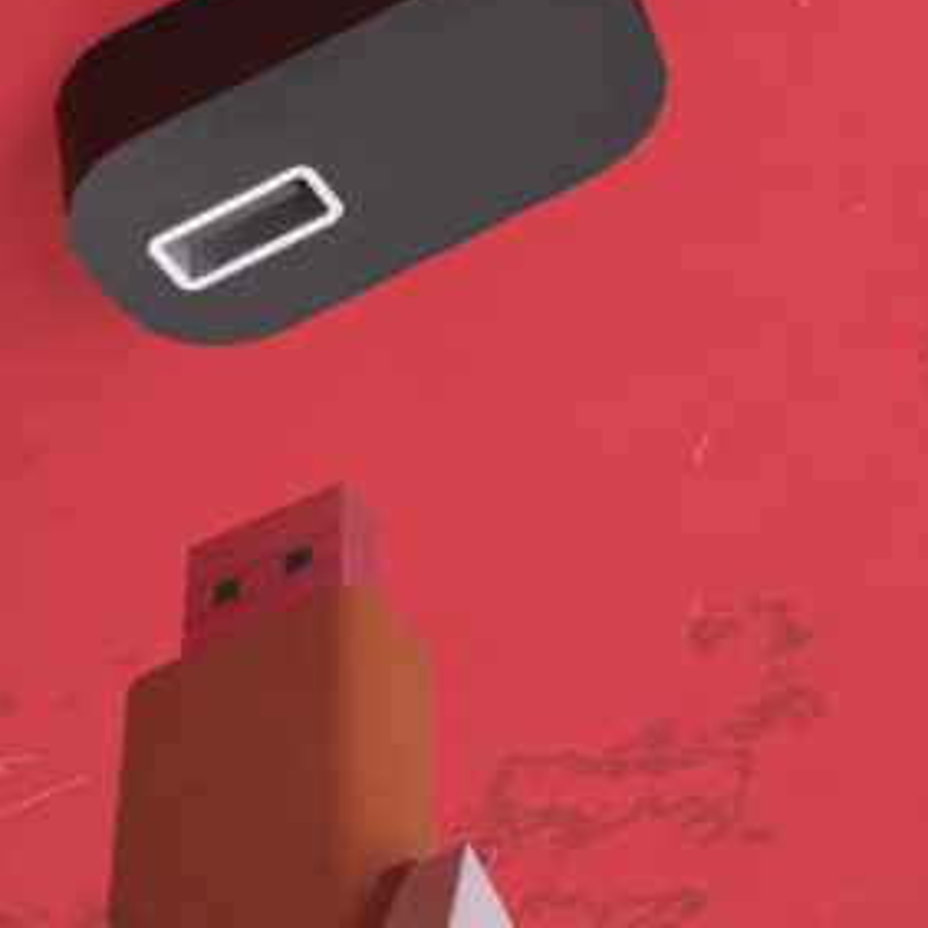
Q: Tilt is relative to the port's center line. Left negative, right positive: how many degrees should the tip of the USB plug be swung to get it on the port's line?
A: -7.9°

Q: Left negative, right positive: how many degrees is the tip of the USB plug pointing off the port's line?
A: 7.9°

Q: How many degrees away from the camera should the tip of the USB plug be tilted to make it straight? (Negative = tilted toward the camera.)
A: -3.5°

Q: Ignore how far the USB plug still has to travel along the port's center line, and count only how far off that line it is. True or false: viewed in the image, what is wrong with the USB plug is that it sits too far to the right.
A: False

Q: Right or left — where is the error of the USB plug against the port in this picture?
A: Left

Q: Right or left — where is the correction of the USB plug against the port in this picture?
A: Right
